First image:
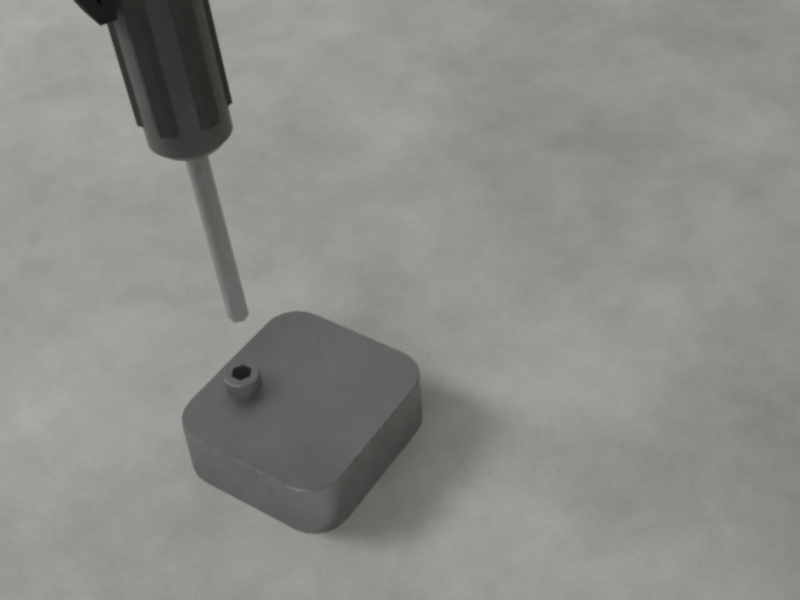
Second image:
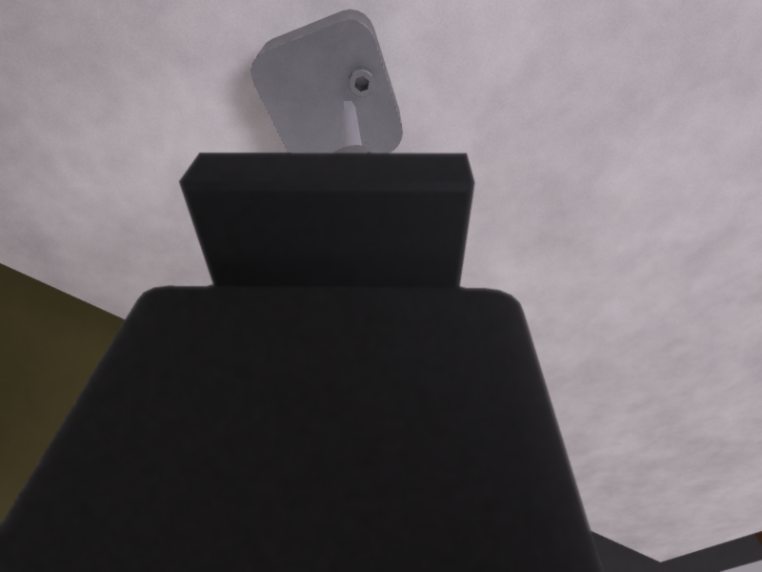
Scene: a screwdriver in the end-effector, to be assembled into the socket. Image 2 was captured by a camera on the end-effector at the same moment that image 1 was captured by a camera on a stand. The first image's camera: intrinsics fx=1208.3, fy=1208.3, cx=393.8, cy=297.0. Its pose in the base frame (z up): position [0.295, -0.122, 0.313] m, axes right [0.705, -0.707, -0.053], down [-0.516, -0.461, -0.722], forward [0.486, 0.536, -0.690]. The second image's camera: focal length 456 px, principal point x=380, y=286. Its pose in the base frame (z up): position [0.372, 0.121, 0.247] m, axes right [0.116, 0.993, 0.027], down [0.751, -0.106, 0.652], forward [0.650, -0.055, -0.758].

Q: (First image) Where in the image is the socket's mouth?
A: x=241, y=372
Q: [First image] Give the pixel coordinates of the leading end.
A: x=238, y=316
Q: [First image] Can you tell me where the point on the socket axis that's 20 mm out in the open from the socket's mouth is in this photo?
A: x=232, y=329
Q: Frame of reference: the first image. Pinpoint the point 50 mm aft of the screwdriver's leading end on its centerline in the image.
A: x=203, y=183
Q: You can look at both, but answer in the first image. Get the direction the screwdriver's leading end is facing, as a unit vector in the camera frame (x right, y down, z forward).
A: [0.11, 0.75, 0.66]
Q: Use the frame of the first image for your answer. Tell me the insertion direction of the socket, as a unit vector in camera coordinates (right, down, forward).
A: [0.05, 0.72, 0.69]
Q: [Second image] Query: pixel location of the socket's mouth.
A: x=361, y=83
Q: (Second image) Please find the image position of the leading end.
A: x=347, y=107
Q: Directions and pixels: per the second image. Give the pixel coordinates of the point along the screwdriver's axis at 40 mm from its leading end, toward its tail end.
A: x=352, y=146
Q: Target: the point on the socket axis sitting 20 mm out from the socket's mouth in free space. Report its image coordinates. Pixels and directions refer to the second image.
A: x=361, y=98
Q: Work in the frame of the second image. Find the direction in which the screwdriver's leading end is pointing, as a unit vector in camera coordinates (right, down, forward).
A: [-0.10, -0.63, 0.77]
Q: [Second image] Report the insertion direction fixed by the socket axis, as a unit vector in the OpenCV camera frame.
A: [-0.03, -0.65, 0.76]
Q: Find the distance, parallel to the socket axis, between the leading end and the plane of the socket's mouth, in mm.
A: 29 mm
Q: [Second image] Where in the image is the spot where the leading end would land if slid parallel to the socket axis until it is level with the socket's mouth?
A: x=349, y=84
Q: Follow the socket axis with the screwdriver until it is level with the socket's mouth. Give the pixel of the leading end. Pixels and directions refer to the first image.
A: x=251, y=381
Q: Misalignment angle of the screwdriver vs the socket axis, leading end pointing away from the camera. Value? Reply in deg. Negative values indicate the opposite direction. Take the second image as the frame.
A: +1.4
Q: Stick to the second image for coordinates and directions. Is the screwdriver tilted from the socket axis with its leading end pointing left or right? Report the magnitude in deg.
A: left, 3.9 degrees
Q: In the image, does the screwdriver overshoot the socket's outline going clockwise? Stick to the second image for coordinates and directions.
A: Yes.
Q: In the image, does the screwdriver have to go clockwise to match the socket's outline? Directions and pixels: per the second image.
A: No.
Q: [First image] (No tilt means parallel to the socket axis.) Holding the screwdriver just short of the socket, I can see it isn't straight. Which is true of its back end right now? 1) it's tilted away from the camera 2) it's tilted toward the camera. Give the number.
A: 1
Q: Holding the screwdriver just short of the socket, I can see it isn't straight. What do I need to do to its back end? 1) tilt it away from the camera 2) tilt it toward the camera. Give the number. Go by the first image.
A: 2
